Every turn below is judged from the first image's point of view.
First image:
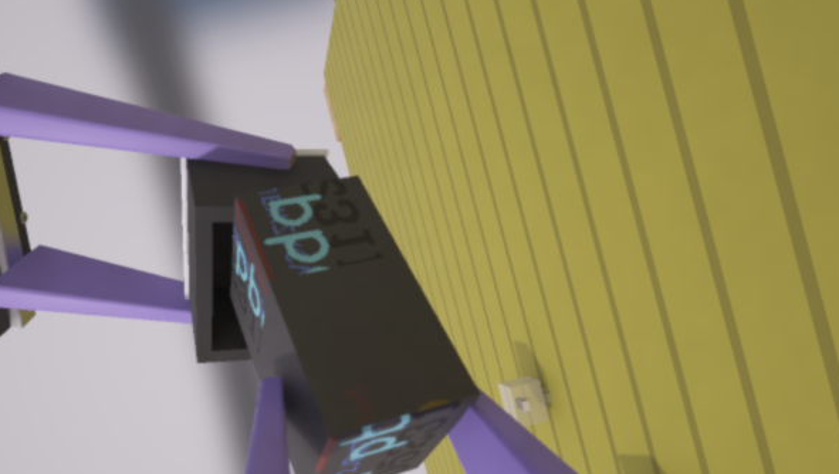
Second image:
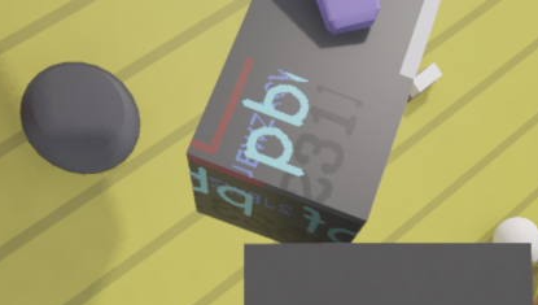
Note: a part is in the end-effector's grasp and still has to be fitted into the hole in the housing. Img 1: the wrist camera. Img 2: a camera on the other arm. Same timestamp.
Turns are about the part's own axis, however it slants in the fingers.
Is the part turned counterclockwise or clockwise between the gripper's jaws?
Clockwise

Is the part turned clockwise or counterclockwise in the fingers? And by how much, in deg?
Clockwise, 6°
